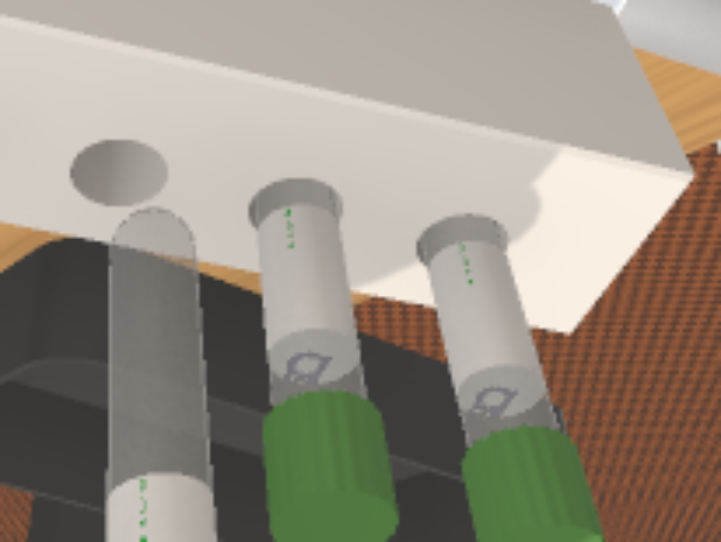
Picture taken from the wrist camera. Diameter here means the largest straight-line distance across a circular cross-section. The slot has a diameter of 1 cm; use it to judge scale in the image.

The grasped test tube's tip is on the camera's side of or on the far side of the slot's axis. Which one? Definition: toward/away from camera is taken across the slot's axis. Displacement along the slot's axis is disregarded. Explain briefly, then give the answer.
Tip at x=152, y=218, slot at x=119, y=173
Gap along the axis ≈ 3.7 mm
Pushed straight in, it lands at x=152, y=188
Its miss has a component of 14.7 px away from the camera
Scale that way ≈ 6.73 px/mm
Offset = 14.7 / 6.73 = 2.2 mm
Final answer: far side
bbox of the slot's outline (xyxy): [70, 139, 168, 206]
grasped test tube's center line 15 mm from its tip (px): x=156, y=361
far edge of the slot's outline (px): x=118, y=206
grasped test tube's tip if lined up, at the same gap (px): x=118, y=203
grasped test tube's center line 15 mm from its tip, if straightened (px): x=151, y=361
